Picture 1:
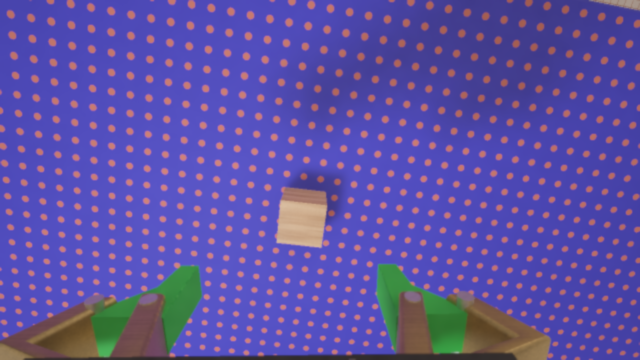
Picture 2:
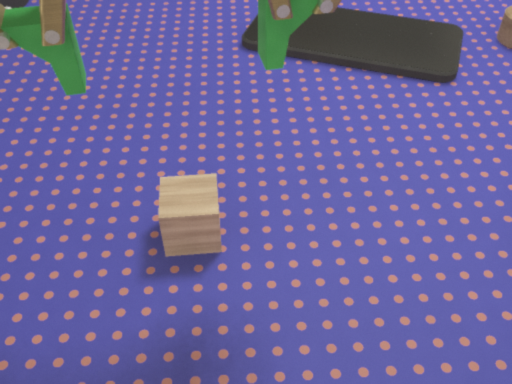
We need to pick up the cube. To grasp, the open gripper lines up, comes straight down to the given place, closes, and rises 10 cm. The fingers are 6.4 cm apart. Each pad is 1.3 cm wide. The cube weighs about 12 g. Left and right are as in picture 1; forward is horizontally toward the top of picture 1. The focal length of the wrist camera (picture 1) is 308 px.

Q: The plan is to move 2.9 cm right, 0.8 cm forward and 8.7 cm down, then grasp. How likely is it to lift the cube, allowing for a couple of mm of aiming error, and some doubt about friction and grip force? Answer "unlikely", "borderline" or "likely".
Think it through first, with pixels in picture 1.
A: Open fingertips: (295, 191) and (396, 190)
Their height above the table: 1.1 cm
Way in: a finger hits the cube at (293, 209).
Answer: unlikely

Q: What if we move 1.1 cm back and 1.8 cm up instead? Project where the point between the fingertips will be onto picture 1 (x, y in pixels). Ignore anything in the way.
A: (285, 346)

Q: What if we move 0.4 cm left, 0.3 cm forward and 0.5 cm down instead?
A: (280, 264)

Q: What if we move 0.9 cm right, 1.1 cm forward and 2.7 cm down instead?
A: (314, 222)

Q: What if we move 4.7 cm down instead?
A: (296, 228)

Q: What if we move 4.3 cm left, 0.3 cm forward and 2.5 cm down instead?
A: (195, 242)

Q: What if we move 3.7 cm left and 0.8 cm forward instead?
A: (182, 260)
